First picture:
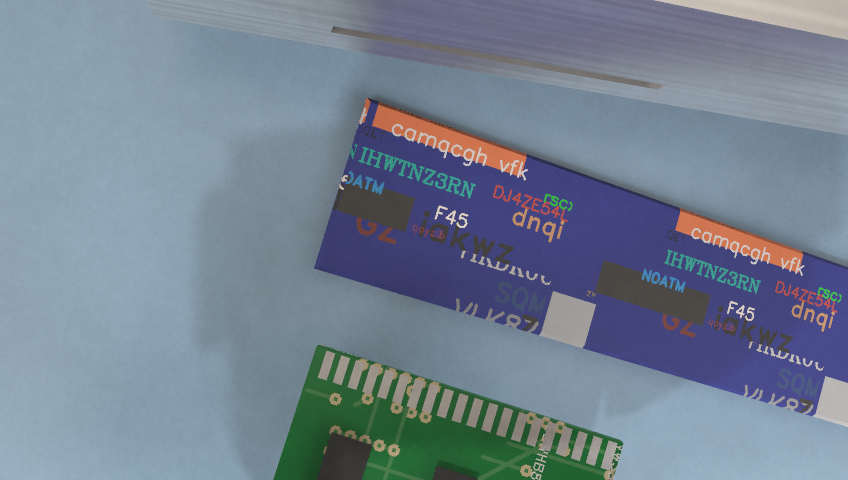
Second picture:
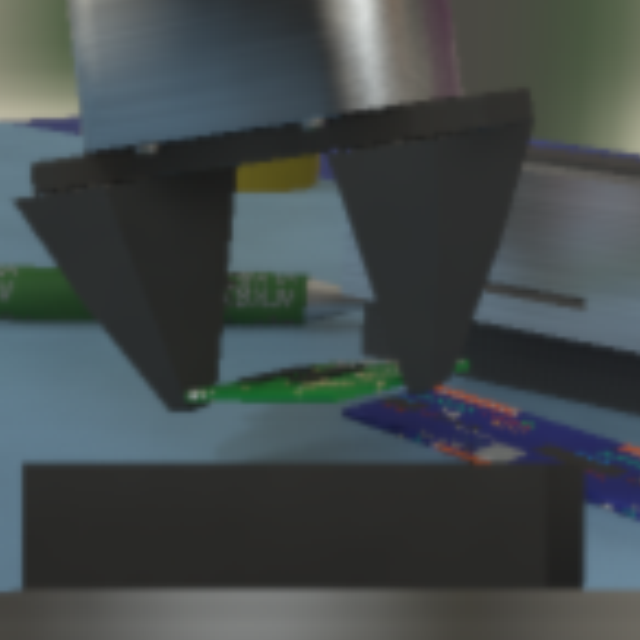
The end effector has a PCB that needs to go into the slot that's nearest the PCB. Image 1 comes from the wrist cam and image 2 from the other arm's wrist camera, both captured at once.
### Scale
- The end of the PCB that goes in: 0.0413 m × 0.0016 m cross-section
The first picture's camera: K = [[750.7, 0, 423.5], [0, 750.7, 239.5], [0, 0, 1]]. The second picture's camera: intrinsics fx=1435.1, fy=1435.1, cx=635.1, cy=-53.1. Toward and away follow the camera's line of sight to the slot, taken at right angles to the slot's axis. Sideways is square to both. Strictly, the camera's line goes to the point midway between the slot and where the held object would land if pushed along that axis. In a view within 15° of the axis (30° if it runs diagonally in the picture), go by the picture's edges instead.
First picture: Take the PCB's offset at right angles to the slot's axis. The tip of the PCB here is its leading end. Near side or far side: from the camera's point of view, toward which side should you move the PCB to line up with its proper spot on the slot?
Near side
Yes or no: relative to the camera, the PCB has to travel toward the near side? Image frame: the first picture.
Yes
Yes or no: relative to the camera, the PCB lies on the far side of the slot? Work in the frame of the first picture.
Yes
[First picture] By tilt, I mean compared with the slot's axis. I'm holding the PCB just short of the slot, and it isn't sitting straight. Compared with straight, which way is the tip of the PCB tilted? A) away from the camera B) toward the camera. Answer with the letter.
A
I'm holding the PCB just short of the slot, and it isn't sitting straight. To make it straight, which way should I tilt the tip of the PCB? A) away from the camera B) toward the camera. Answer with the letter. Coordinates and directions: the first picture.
B
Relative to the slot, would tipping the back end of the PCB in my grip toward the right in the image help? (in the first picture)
Yes
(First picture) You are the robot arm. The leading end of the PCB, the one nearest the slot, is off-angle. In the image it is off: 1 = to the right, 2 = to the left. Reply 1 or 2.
1
